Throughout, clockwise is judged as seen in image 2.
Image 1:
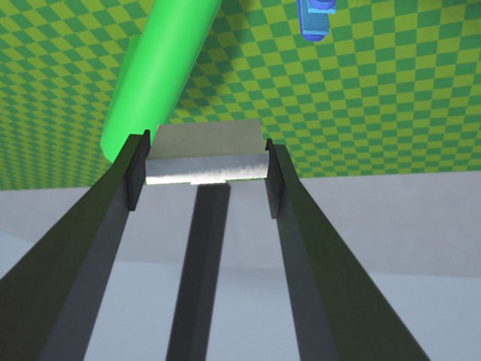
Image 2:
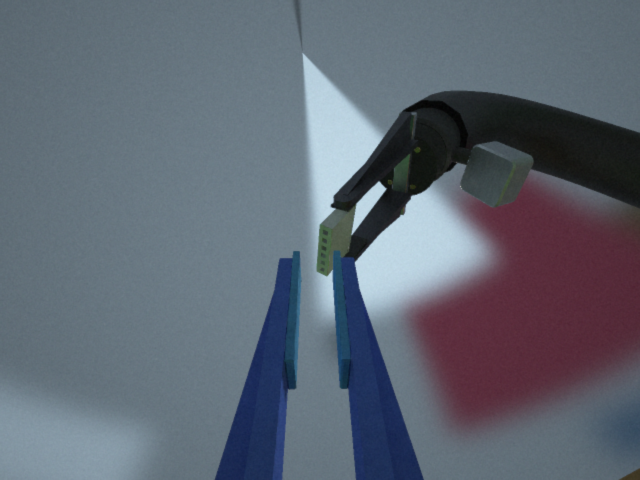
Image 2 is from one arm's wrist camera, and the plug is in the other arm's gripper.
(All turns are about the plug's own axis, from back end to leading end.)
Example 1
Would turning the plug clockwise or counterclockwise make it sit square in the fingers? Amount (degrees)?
counterclockwise, 8°
